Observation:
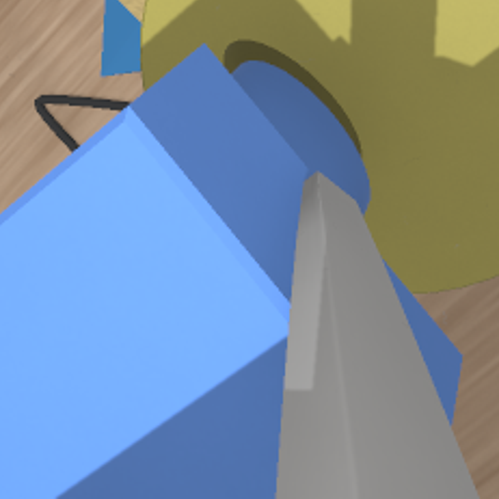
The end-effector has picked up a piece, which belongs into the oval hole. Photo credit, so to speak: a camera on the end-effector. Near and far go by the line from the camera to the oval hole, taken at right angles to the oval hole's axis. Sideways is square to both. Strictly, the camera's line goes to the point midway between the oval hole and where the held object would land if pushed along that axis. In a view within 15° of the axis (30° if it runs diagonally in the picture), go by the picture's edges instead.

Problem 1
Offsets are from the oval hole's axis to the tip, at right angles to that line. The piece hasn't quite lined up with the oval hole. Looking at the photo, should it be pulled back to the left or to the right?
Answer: It should be pulled back to the left.
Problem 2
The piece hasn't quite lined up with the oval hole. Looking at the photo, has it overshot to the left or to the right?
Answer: It has overshot to the right.
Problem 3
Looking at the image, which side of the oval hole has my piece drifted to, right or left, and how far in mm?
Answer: Right, 3.8 mm
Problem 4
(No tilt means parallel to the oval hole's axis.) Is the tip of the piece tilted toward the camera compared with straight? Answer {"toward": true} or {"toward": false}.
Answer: {"toward": false}
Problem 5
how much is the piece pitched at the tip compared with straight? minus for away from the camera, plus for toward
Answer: -4°
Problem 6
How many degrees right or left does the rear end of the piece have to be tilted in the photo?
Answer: 5° right.
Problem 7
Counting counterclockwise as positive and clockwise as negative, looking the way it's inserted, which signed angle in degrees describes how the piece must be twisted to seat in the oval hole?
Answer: 3°
